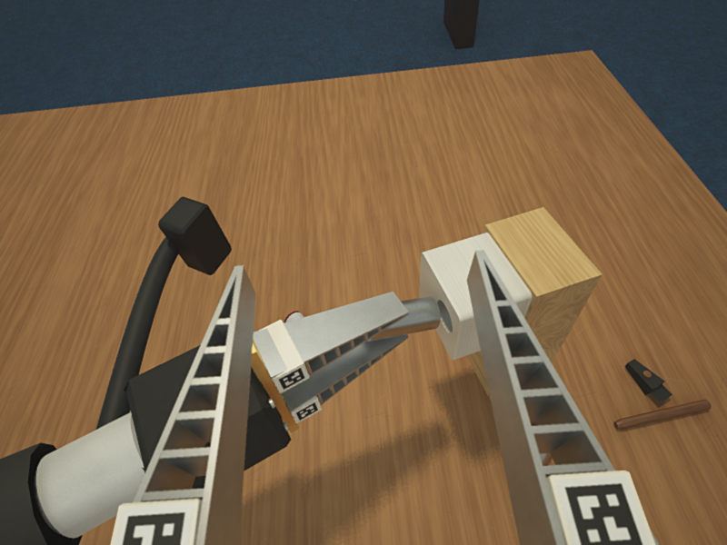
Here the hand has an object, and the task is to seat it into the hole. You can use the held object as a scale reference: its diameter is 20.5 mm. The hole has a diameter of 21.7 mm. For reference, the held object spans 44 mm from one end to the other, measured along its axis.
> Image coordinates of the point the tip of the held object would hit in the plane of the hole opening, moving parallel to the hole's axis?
[441, 309]

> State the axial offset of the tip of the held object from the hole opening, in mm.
7 mm

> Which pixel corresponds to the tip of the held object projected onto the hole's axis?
[434, 319]

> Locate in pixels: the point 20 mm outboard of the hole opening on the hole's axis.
[414, 326]

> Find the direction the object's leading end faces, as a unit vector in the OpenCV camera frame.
[0.93, -0.12, 0.34]

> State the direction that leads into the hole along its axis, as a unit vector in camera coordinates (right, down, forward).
[0.95, -0.29, 0.14]

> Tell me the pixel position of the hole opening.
[444, 316]

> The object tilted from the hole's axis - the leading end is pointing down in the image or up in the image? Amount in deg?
Down, 7.2°

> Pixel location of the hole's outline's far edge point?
[440, 317]

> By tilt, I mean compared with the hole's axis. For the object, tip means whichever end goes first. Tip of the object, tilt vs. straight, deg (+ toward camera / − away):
-13.1°

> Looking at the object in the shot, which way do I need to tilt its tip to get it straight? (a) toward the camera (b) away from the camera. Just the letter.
a

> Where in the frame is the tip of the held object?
[431, 312]

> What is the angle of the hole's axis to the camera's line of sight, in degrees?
73.8°

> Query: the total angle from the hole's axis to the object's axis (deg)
14.9°
